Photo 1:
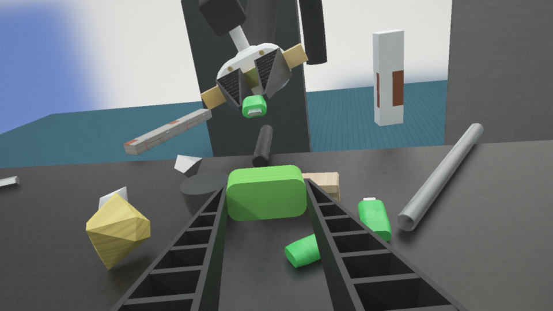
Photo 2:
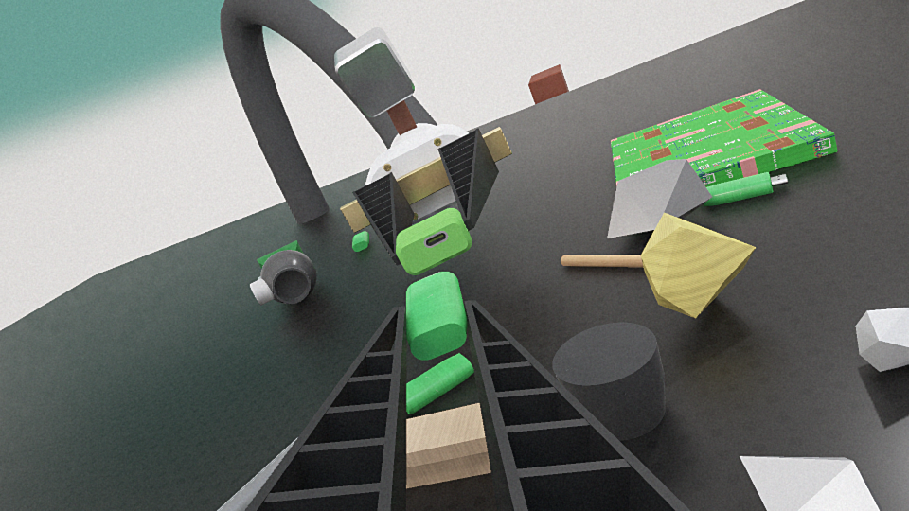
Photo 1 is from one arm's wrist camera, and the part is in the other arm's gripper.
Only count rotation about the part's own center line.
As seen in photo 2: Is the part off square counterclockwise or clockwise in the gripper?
Counterclockwise

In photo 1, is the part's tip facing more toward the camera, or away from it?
Toward

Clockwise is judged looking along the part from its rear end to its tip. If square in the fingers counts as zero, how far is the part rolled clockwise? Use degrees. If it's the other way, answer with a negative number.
-18
